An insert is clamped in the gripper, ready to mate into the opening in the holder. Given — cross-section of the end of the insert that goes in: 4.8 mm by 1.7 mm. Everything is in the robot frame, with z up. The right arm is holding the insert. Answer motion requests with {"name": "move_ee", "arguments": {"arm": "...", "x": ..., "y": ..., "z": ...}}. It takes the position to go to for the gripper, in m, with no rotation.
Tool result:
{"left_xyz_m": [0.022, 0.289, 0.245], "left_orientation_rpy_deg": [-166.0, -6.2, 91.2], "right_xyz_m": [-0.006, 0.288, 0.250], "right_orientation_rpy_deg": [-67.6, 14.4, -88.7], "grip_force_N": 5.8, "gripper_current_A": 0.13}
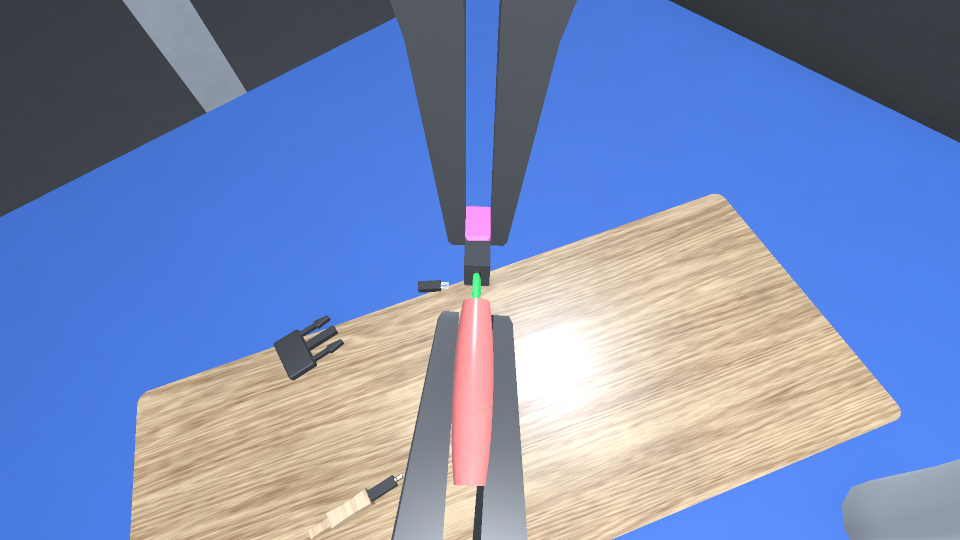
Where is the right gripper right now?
[-0.006, 0.288, 0.250]
